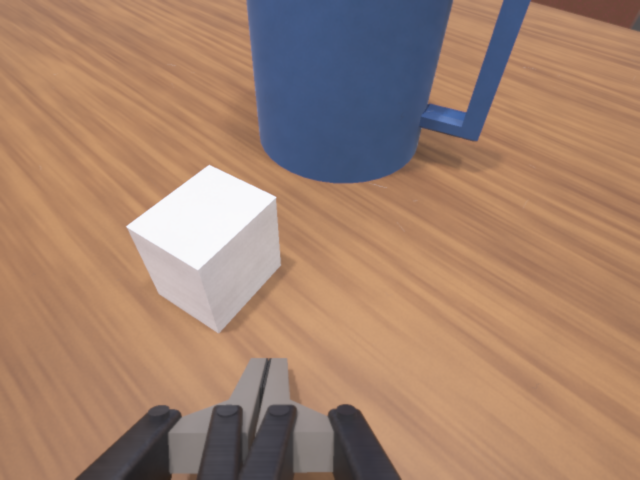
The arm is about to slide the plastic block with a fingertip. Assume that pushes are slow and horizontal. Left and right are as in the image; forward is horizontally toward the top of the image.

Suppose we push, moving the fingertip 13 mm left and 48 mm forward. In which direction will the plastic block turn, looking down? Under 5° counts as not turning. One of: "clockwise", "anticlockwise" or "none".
anticlockwise
